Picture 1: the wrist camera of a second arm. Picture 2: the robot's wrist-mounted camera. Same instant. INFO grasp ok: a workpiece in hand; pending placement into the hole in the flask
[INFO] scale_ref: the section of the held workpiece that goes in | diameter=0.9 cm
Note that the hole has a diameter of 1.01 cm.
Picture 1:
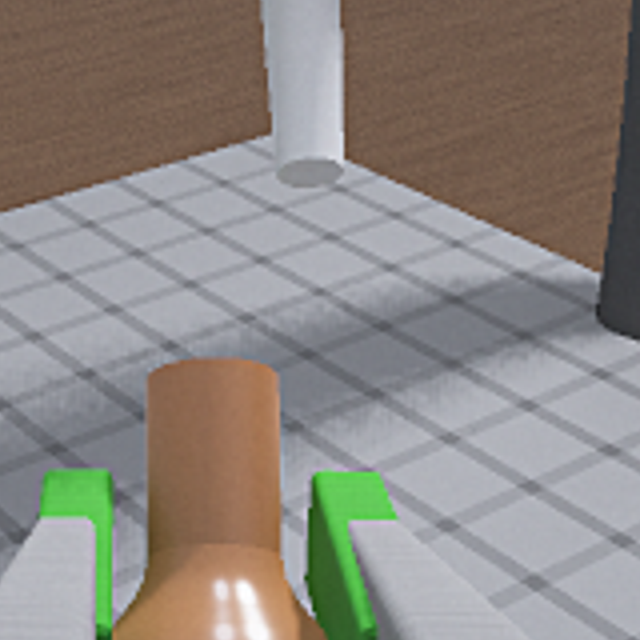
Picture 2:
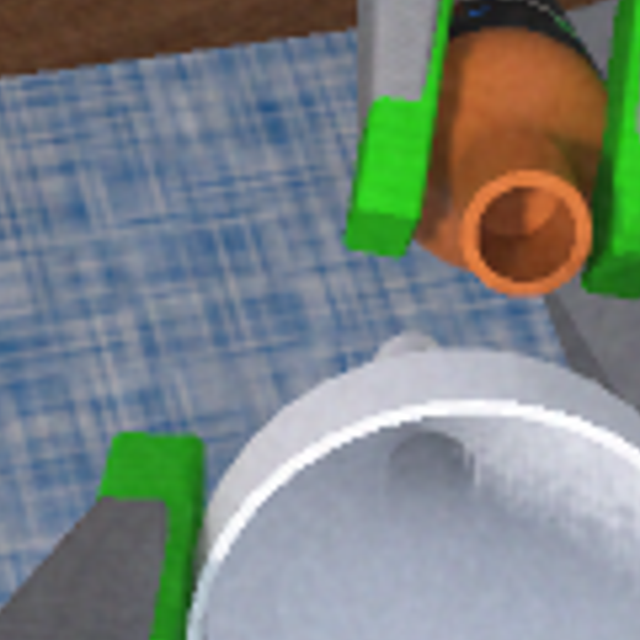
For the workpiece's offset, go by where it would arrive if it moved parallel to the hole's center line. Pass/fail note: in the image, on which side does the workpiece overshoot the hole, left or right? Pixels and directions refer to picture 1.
Right
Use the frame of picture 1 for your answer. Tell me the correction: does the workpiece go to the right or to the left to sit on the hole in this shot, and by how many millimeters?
To the left, 10 millimeters
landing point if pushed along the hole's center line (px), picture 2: [401, 284]
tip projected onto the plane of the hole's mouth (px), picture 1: [316, 404]
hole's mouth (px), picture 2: [526, 234]
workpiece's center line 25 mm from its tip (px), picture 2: [430, 476]
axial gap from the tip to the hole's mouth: 26 mm
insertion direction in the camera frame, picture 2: [0.03, -0.38, 0.92]
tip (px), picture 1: [310, 173]
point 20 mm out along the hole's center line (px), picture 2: [545, 294]
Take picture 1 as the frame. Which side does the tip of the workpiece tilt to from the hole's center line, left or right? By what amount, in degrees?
1.4° right
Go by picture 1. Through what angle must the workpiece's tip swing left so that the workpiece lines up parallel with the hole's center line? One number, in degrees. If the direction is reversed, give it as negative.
+1.4
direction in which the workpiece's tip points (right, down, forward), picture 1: [0.02, 0.97, -0.24]
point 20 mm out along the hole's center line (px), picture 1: [210, 195]
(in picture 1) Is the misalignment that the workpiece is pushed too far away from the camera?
Yes
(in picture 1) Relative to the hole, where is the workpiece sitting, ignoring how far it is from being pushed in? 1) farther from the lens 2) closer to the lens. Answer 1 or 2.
1
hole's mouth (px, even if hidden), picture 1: [212, 380]
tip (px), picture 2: [411, 371]
